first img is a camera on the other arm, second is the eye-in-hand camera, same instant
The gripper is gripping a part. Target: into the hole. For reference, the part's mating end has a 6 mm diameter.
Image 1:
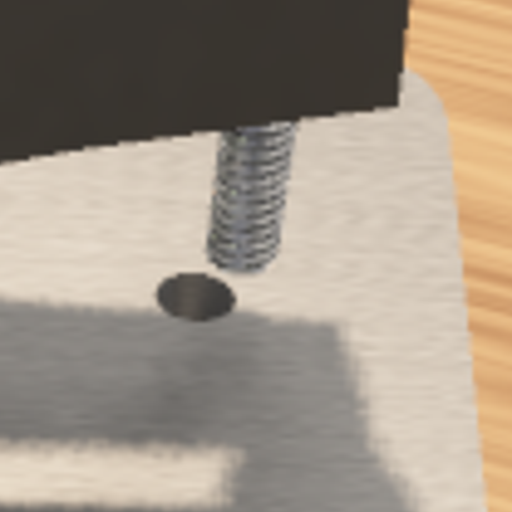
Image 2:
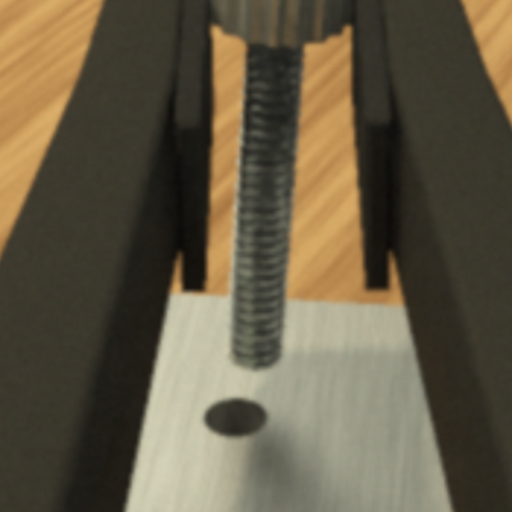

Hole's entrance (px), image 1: [195, 296]
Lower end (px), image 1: [241, 254]
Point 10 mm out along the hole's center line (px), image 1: [212, 196]
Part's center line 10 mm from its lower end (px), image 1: [254, 156]
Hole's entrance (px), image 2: [235, 417]
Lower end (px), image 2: [253, 354]
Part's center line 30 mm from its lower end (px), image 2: [271, 99]
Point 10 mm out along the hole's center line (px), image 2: [233, 333]
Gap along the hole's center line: 6 mm
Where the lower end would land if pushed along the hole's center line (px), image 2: [254, 401]
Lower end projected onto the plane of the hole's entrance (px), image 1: [231, 310]
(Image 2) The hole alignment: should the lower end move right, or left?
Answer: Left
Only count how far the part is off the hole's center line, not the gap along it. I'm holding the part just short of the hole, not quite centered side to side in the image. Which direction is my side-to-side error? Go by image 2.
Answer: Rightward.
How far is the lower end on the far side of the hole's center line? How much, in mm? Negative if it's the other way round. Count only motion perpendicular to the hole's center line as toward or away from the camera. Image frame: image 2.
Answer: 3
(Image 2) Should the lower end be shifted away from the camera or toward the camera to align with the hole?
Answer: Toward
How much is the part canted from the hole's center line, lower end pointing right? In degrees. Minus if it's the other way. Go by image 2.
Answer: -4
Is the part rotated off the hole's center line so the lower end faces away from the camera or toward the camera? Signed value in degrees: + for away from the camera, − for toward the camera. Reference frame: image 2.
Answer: 3
